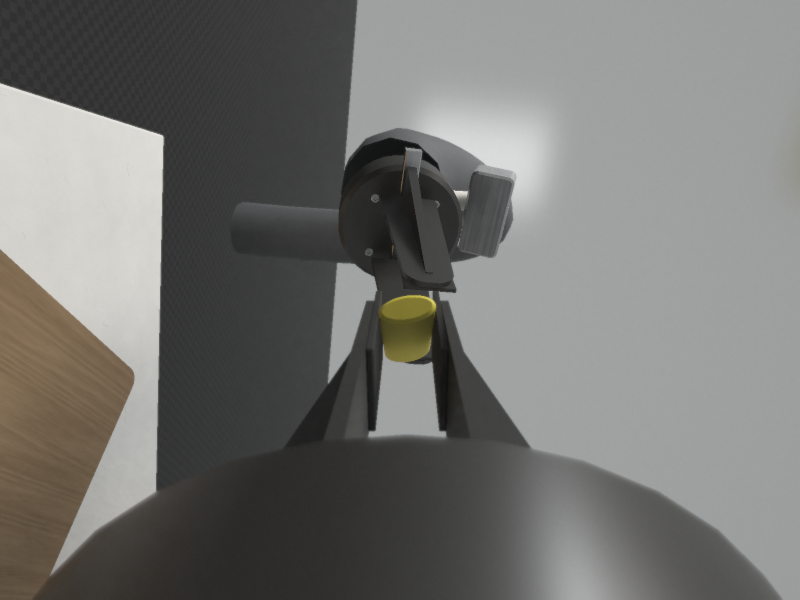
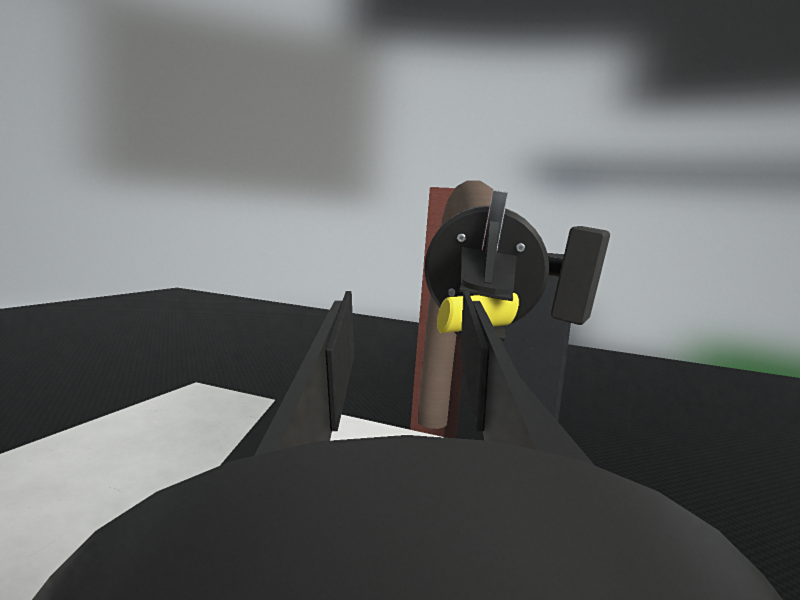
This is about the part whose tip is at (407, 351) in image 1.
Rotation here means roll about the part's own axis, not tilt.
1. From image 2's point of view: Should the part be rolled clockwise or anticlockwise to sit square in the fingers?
Anticlockwise

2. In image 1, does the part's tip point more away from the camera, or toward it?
Away
